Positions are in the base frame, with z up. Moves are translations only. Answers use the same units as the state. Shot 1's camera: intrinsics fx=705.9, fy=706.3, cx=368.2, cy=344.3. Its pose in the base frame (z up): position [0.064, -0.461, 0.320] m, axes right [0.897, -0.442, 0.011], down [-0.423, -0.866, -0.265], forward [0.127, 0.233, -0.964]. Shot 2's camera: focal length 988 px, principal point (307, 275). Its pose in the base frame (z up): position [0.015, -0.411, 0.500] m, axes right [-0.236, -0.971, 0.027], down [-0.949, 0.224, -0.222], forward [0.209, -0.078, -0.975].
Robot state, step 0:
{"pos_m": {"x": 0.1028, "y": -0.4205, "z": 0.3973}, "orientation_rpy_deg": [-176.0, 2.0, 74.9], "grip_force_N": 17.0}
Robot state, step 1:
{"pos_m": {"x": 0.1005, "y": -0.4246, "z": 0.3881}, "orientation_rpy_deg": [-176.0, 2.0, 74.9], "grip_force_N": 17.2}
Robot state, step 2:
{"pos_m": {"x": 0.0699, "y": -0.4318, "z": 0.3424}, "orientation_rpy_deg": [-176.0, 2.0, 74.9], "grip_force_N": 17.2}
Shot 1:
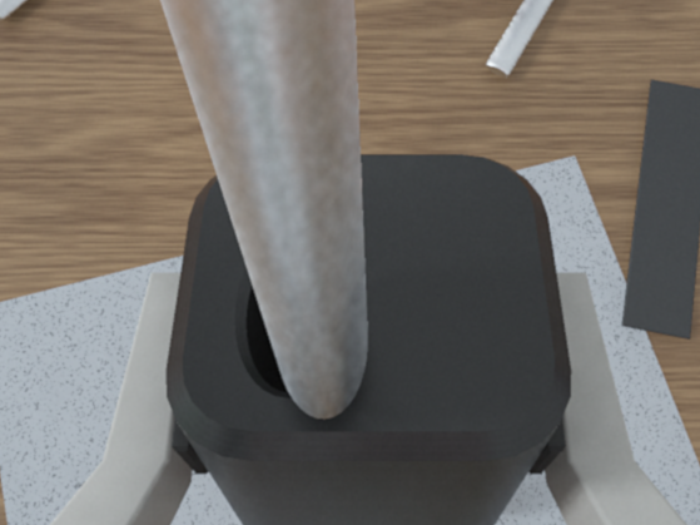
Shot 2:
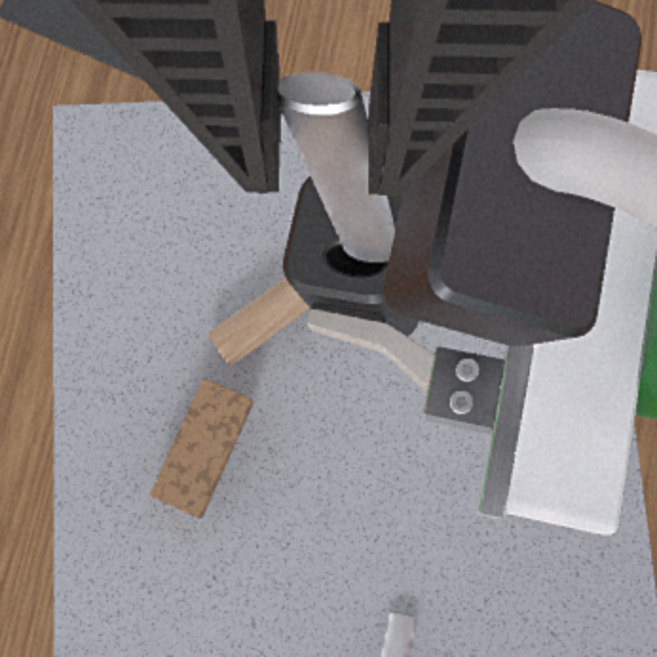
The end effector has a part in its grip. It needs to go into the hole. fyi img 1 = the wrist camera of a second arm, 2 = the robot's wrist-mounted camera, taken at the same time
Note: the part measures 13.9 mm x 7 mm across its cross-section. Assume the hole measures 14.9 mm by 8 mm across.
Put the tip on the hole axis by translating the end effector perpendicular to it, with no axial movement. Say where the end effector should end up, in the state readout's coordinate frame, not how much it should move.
{"x": 0.0693, "y": -0.4271, "z": 0.3415}
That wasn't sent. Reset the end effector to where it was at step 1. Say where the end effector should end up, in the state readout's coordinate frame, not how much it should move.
{"x": 0.1005, "y": -0.4246, "z": 0.3881}
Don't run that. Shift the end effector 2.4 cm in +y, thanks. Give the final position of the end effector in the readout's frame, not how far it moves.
{"x": 0.0699, "y": -0.4078, "z": 0.3424}
